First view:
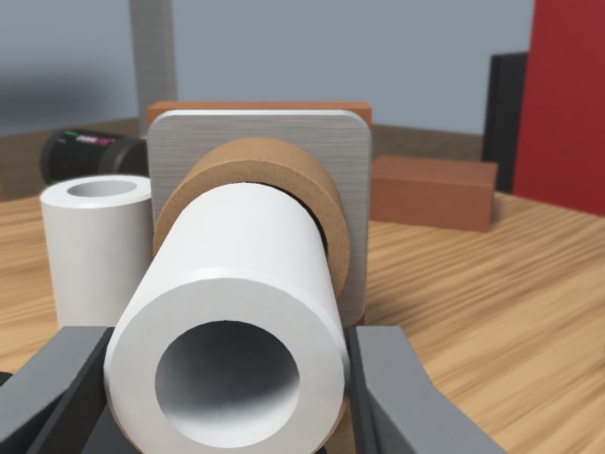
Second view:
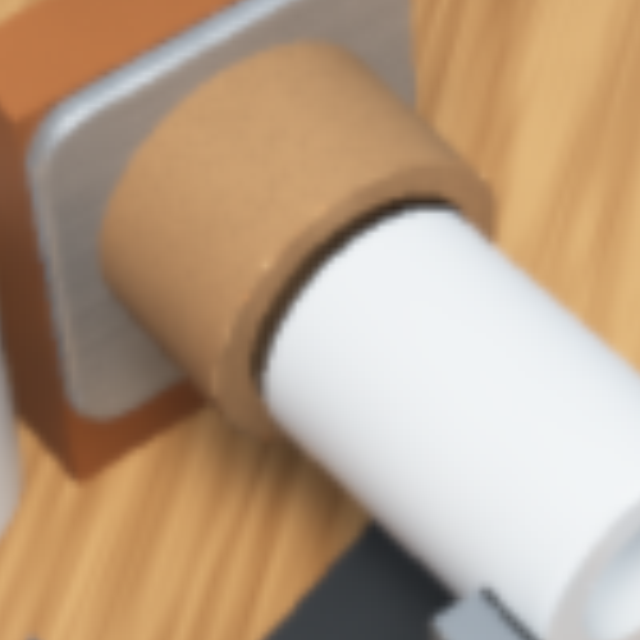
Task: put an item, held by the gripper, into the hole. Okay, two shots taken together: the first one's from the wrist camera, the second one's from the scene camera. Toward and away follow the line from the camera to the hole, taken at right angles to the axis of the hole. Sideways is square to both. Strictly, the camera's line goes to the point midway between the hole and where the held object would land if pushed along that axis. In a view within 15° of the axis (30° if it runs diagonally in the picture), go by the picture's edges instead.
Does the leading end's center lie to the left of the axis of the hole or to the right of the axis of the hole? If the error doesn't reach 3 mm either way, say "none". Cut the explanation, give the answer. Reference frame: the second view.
none

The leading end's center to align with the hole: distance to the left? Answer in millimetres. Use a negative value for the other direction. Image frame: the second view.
-0.7

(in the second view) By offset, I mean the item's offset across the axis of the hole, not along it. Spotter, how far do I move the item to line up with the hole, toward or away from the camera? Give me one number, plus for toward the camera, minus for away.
-1.2 mm

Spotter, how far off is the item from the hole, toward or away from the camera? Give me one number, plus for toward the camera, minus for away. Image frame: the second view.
+1.2 mm

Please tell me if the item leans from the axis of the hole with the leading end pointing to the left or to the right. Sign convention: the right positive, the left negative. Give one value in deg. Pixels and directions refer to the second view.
-3

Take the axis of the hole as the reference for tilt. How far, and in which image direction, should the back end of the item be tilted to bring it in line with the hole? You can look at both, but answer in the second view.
3° to the left
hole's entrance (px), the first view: [251, 256]
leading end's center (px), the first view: [245, 259]
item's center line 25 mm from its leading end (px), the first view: [239, 301]
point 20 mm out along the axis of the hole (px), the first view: [244, 289]
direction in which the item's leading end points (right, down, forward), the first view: [-0.04, -0.29, 0.96]
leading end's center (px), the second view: [373, 323]
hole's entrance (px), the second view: [361, 303]
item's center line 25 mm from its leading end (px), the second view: [489, 429]
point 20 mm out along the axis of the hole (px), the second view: [447, 392]
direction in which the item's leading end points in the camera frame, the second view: [-0.67, -0.51, 0.55]
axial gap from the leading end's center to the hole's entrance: 4.4 mm
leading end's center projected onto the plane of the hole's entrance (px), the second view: [354, 304]
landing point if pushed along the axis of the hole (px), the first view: [247, 253]
